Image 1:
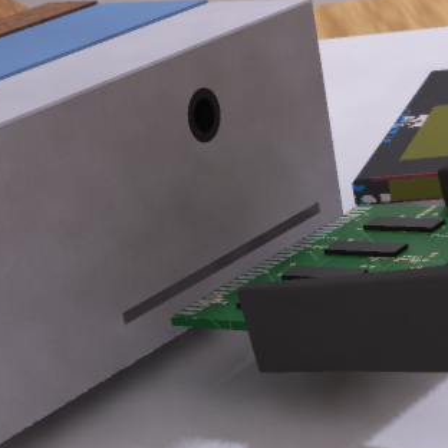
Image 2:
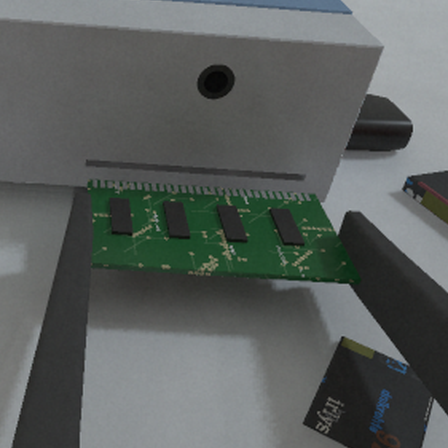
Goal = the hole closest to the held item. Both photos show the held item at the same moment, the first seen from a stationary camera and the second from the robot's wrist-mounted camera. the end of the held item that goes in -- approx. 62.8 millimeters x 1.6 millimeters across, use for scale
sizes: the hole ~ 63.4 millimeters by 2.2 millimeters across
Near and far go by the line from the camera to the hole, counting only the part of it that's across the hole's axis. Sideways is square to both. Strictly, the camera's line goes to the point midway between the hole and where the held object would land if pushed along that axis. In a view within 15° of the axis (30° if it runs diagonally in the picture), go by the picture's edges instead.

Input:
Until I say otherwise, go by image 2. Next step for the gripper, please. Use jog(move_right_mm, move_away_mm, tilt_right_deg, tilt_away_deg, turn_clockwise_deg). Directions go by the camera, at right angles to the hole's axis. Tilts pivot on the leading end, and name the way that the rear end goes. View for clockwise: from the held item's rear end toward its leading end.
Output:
jog(-0.1, 0.1, 0, 0, 0)
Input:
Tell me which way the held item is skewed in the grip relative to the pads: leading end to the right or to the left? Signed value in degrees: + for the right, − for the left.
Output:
0
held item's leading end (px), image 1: [272, 260]
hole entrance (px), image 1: [228, 259]
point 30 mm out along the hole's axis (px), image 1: [368, 265]
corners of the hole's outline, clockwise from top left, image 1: [124, 312], [317, 202], [318, 213], [126, 324]
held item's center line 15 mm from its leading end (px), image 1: [342, 263]
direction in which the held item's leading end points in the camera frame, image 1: [-0.85, -0.06, 0.52]
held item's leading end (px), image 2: [201, 188]
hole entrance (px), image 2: [195, 170]
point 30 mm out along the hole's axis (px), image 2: [213, 233]
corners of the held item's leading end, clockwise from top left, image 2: [91, 178], [311, 193], [309, 198], [91, 183]
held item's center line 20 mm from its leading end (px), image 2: [214, 232]
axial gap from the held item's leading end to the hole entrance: 10 mm
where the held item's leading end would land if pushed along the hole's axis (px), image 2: [196, 170]
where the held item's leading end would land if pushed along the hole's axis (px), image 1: [228, 258]
